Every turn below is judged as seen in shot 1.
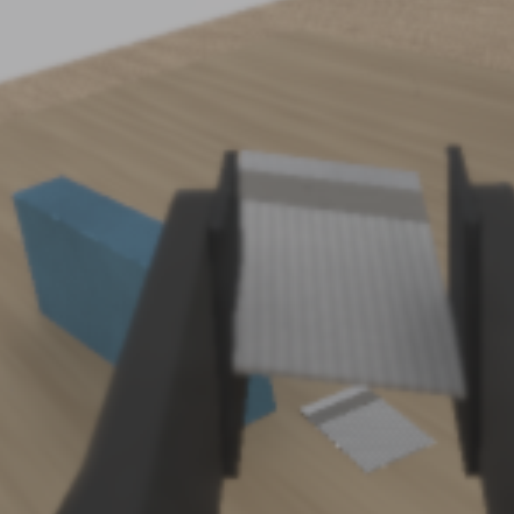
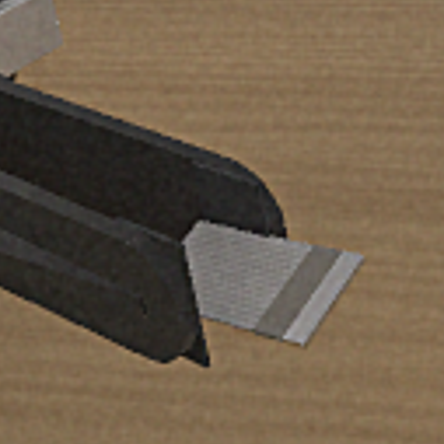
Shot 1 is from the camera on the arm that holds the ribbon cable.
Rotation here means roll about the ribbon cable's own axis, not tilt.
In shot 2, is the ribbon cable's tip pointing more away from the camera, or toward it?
Toward

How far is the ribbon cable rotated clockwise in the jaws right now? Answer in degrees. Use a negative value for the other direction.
10.9

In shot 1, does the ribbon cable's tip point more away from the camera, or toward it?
Away

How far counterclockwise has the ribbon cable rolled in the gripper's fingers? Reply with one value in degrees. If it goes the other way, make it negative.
-10.9
